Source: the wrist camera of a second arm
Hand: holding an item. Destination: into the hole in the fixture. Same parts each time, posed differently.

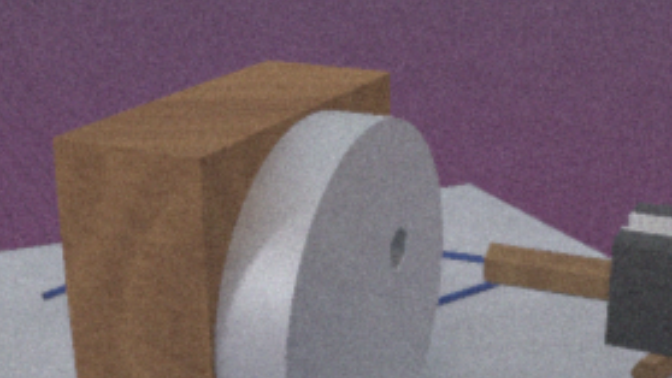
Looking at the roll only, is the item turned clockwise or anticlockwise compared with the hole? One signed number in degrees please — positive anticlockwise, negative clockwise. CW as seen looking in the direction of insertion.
0
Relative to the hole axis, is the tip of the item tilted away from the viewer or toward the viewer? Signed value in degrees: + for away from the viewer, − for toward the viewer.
0
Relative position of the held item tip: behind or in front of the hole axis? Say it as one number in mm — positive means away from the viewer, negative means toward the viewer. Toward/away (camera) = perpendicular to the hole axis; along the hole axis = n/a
0.0

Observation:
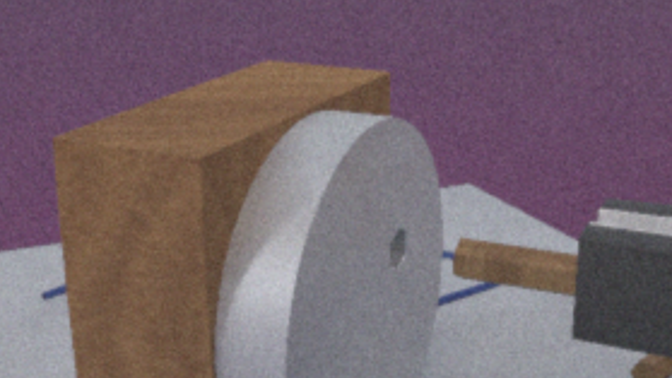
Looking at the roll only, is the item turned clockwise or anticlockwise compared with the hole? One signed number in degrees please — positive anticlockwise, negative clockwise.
0
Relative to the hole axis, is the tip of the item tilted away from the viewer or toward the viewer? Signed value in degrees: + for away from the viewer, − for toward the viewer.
0
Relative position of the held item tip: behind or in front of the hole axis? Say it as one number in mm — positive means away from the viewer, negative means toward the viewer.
0.0
